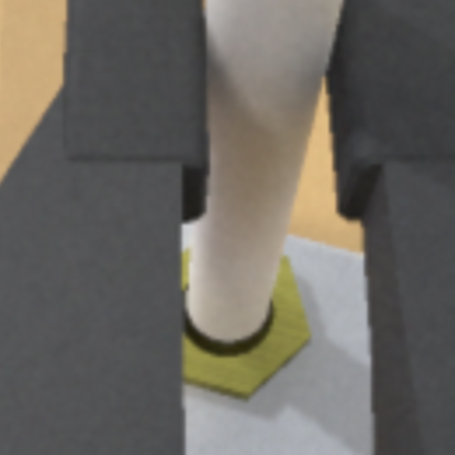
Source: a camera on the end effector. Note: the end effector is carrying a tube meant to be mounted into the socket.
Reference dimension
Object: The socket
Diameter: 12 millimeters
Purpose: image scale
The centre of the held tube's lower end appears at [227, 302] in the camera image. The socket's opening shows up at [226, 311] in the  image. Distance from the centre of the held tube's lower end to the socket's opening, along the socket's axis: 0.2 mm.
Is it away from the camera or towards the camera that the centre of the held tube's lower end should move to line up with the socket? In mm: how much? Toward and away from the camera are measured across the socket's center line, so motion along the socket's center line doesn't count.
1 mm towards
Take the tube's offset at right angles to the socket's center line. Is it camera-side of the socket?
No.
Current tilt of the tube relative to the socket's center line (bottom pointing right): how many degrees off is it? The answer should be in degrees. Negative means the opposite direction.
0
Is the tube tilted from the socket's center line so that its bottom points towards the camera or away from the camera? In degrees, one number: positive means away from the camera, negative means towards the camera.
0
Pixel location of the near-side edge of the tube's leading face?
[221, 340]
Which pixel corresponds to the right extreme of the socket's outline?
[273, 318]
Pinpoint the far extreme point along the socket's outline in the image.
[232, 267]
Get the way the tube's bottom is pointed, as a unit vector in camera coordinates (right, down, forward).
[0.00, 0.52, 0.86]
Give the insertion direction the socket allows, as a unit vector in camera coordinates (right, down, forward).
[0.00, 0.52, 0.86]
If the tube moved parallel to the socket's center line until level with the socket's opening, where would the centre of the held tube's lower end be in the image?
[227, 303]
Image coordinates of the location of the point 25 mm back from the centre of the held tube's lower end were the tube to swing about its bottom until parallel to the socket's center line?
[241, 215]
